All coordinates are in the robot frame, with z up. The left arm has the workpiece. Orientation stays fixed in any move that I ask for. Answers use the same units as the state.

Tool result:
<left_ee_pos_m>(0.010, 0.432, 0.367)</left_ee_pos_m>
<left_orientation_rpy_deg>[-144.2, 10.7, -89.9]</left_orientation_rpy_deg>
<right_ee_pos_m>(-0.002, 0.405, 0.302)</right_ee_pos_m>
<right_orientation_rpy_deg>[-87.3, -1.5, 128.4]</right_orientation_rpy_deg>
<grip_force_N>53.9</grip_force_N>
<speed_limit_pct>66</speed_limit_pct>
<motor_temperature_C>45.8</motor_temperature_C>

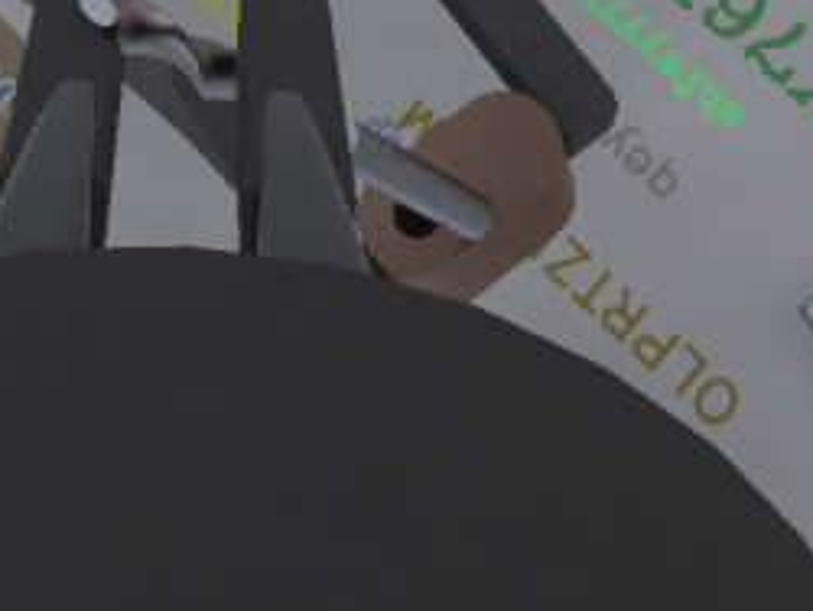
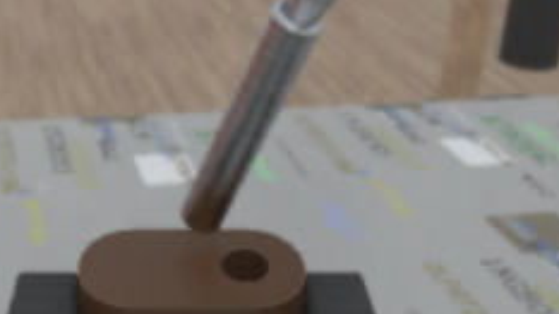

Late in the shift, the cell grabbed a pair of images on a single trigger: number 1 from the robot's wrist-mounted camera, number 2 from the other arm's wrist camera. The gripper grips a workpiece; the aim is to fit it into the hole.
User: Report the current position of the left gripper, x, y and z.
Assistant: (0.010, 0.432, 0.367)

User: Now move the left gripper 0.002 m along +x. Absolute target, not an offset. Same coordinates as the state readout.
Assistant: (0.012, 0.432, 0.367)
